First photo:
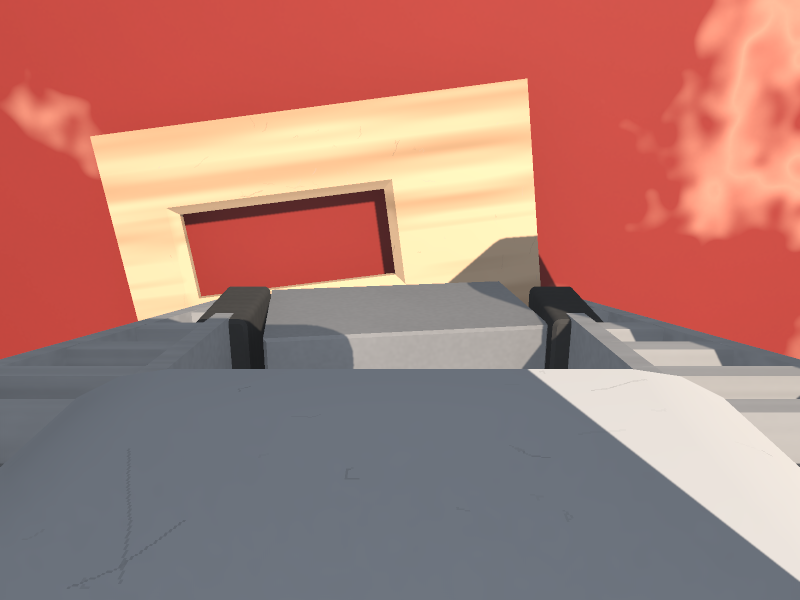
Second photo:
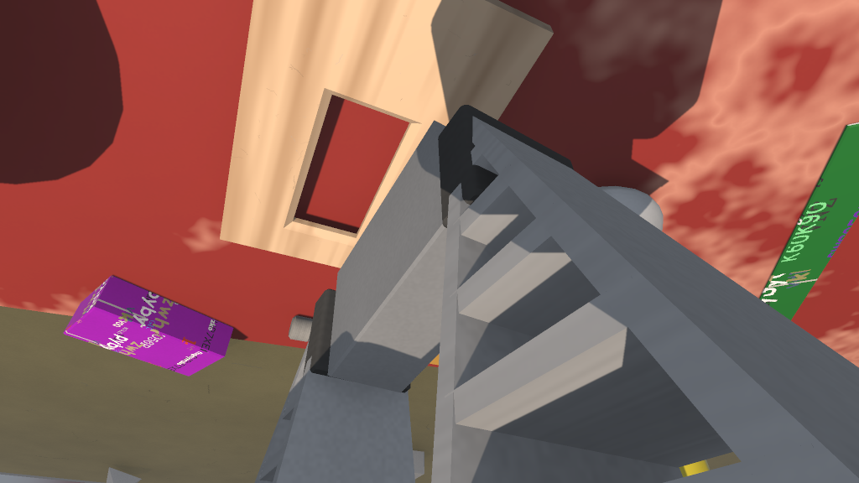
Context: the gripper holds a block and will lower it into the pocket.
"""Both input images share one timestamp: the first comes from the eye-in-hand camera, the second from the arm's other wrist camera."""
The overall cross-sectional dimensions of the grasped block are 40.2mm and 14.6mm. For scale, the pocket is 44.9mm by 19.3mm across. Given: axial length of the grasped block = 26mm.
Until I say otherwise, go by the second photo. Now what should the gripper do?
Tilt the block's rear end 2.4° left and 7.9° away from the camera, pivoting on its leading end. Turn it 7.2° counterclockwise, as seen from its rear end. Shift the block 15.8 mm left and 17.7 mm away from the camera. Then push it straight in.
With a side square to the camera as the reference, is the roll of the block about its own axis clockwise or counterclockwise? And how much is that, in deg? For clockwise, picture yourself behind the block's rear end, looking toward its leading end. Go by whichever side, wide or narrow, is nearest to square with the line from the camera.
33.2° clockwise
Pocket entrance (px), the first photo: [287, 246]
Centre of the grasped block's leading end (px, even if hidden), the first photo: [388, 323]
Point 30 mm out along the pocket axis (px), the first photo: [258, 283]
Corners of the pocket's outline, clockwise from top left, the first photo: [177, 216], [383, 189], [395, 276], [196, 300]
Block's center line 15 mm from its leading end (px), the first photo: [399, 353]
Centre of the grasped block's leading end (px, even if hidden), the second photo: [413, 218]
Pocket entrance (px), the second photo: [345, 181]
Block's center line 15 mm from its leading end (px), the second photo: [417, 272]
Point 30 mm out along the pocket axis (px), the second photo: [331, 272]
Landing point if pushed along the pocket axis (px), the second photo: [413, 133]
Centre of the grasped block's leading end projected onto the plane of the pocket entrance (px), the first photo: [390, 281]
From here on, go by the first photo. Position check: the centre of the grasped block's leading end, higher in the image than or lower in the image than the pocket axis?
Lower
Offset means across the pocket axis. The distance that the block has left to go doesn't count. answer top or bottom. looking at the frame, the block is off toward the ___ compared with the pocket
bottom
